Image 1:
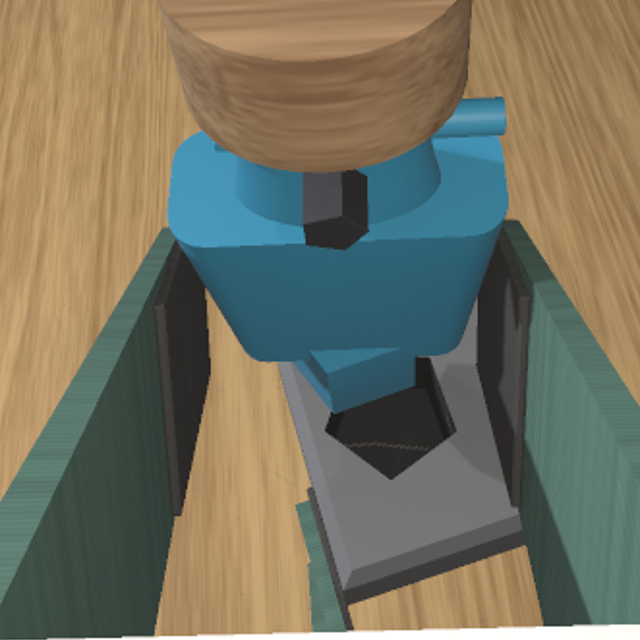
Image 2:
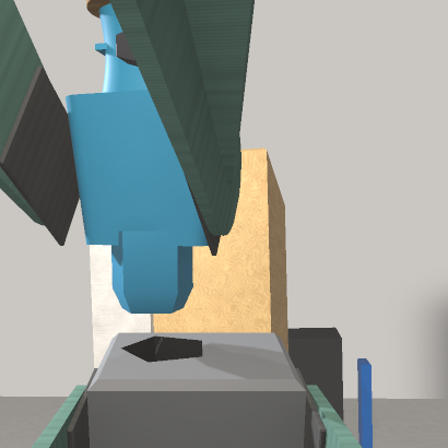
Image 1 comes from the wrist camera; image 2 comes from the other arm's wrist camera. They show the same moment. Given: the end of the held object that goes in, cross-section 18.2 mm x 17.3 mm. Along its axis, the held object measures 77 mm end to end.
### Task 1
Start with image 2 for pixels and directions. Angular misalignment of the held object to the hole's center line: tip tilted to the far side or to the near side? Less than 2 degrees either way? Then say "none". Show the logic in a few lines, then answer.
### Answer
If it were straight, the held object would be seen about 76° from end-on
It's seen about 81° from end-on
Its tail end leans 81 - 76 = 5° to the far side, so its tip points to the near side
=> near side
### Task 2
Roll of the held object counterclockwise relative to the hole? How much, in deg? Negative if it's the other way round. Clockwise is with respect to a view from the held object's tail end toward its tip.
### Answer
-16
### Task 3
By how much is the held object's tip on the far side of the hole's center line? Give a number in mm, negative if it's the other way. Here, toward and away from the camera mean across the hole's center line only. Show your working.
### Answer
Image 2: tip at (152, 309), hole at (165, 348)
Image 1: tip at (356, 362), hole at (390, 410)
Let g be the gap along the axis, d the offset away from image 2's camera, and s the offset to the right in image 2
s ≈ -2.7 mm
In image 2 it looks 8.7 mm out along the axis: 0.95 g + 0.3 d = 8.7
In image 1 it looks 6.2 mm out along the axis: 0.29 g + 0.87 d + 0.39 s = 6.2
Solving: g = 7.3 mm, d = 5.9 mm
=> 5.9
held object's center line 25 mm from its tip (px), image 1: (346, 274)
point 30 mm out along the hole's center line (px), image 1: (392, 332)
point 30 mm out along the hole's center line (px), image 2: (163, 207)
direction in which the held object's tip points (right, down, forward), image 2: [0.00, 0.99, 0.16]
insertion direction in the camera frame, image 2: [0.00, 0.97, 0.25]
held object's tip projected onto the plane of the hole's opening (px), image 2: (153, 340)
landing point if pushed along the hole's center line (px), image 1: (357, 380)
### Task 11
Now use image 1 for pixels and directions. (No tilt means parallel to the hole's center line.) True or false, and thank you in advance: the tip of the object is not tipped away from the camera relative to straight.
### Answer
True
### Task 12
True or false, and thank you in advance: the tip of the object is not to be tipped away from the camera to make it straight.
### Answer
False
